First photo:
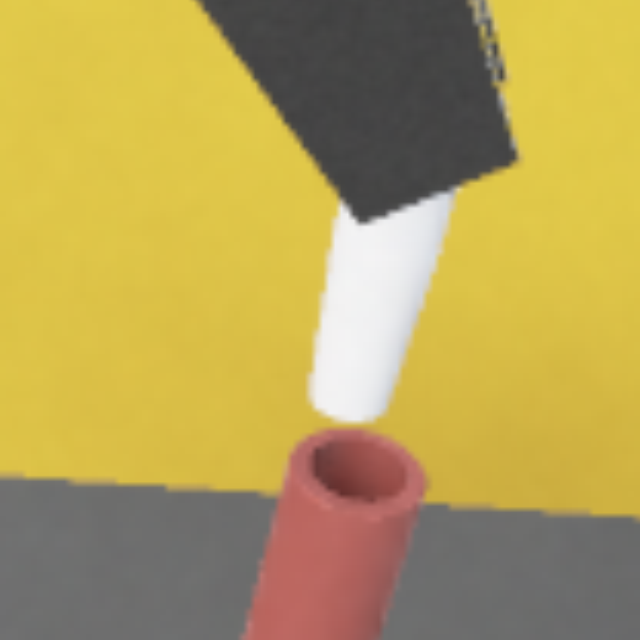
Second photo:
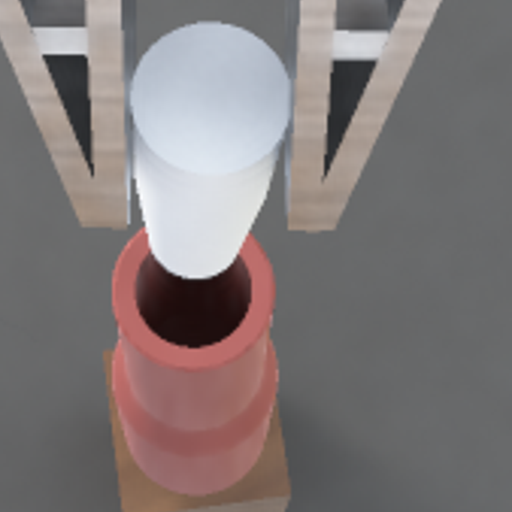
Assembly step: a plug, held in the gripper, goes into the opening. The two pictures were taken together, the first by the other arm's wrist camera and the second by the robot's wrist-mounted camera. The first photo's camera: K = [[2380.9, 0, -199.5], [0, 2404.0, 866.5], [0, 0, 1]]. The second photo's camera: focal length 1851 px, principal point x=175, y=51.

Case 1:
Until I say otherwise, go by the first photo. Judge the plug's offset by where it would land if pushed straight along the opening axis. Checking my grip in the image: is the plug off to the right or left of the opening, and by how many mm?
Left, 3 mm

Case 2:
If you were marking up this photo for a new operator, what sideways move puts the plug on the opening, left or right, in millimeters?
Right, 3 mm

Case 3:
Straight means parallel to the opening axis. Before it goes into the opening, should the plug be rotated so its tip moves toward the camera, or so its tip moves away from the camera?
It should be rotated so its tip moves away from the camera.

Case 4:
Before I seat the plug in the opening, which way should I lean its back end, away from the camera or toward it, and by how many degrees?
Toward the camera, by 2 degrees.
